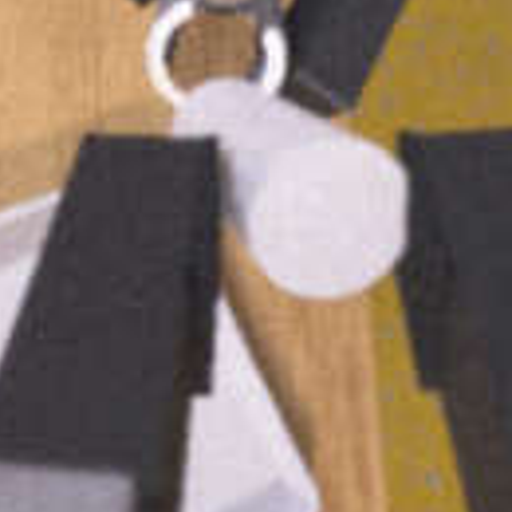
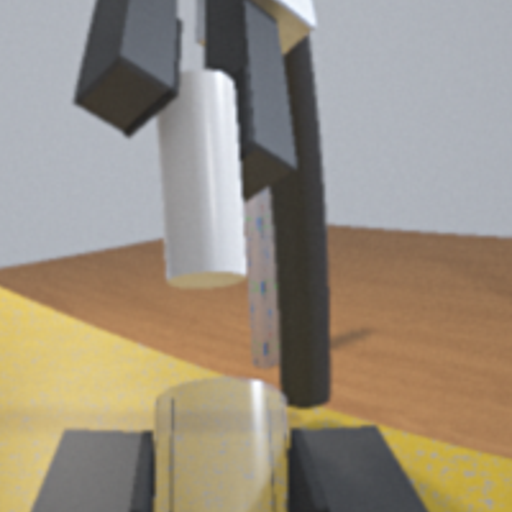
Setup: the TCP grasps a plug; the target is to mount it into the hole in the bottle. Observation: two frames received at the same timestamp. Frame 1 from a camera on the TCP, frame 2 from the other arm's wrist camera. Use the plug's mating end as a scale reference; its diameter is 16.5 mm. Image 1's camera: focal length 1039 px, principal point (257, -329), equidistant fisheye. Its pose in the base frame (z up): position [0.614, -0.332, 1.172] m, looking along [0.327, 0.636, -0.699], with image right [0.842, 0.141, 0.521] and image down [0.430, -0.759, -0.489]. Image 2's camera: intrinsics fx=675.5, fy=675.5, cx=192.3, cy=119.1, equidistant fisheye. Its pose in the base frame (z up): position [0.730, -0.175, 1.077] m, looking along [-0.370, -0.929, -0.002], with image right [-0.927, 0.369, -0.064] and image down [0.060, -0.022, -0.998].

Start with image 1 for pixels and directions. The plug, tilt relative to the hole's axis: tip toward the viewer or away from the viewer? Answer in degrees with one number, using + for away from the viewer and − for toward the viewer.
16.1

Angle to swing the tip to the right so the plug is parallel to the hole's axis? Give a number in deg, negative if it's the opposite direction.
15.2

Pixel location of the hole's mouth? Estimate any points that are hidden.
(215, 58)

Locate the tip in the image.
(226, 132)

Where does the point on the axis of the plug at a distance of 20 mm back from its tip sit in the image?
(268, 167)

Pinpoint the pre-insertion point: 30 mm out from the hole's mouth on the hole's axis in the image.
(205, 145)

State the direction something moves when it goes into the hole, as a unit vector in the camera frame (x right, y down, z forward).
[0.00, -0.04, 1.00]

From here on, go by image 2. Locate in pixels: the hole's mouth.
(220, 402)

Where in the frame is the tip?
(206, 280)

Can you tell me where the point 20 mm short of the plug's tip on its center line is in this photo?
(200, 185)

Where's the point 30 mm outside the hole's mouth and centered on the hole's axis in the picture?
(216, 266)

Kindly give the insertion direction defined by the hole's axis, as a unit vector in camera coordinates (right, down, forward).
[0.00, 0.68, -0.74]

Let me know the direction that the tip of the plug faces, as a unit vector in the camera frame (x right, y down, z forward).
[0.06, 0.90, -0.43]

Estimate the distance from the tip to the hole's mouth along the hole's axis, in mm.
25.7

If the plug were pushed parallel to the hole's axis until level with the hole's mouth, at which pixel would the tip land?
(208, 399)

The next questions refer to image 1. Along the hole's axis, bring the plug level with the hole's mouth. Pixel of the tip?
(231, 59)

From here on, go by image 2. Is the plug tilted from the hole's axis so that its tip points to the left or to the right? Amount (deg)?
2.7° right

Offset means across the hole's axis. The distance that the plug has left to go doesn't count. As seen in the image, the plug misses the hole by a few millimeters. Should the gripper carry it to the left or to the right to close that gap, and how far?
To the right, 2.0 mm

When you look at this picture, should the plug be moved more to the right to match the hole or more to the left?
right

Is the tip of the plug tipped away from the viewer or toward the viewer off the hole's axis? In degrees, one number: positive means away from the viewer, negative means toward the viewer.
21.8

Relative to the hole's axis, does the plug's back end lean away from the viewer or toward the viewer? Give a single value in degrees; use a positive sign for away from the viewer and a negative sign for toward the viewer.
-21.8
